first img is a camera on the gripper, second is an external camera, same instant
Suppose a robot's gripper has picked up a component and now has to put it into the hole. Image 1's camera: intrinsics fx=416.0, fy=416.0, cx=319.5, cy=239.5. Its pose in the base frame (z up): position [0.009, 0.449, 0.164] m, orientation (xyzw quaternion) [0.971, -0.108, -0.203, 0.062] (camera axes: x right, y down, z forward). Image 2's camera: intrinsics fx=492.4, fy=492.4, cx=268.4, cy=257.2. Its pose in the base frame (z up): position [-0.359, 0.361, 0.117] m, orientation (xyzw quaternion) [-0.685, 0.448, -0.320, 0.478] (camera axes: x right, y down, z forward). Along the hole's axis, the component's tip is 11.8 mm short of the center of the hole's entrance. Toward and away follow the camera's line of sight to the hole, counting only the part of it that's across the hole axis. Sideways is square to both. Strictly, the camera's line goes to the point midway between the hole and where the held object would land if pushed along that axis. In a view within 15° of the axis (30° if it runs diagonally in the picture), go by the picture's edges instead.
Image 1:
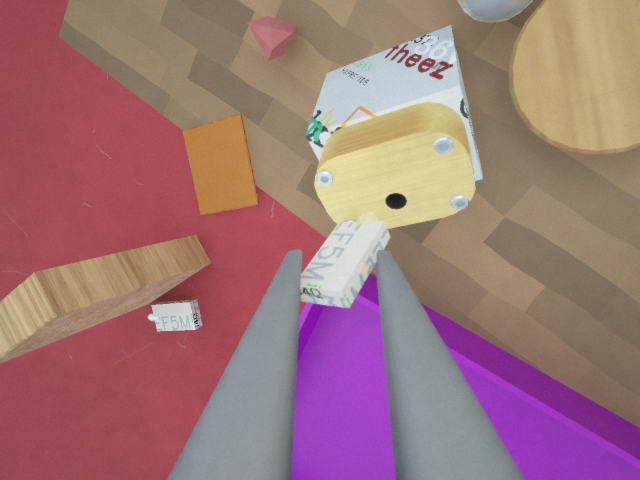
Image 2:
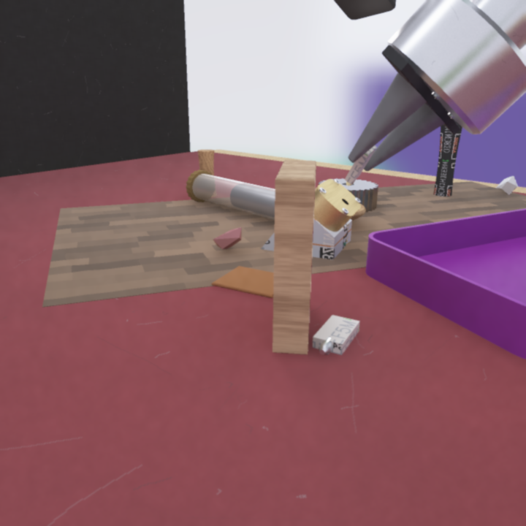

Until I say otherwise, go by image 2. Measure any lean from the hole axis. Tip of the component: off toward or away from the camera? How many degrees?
Away, 17.0°

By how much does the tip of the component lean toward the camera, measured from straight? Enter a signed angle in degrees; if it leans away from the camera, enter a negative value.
-17.0°

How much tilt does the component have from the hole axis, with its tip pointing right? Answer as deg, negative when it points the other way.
8.7

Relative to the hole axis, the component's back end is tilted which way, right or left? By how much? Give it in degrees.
8.7° left

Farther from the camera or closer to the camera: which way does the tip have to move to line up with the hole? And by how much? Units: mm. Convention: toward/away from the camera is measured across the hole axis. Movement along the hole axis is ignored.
4 mm farther

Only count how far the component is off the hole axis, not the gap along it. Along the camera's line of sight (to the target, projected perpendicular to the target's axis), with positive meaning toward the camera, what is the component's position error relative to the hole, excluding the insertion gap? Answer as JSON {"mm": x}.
{"mm": 4}
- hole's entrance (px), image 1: [396, 201]
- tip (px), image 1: [373, 215]
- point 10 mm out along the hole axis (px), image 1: [394, 223]
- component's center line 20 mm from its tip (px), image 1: [342, 262]
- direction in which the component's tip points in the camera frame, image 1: [0.48, -0.64, 0.60]
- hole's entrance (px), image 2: [345, 201]
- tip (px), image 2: [348, 184]
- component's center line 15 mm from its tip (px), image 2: [357, 168]
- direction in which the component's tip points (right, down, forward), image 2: [-0.32, 0.63, 0.71]
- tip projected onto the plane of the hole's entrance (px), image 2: [337, 197]
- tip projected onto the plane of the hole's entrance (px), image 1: [376, 189]

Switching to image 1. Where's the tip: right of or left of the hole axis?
left

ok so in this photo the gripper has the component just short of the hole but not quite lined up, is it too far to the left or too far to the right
too far to the left
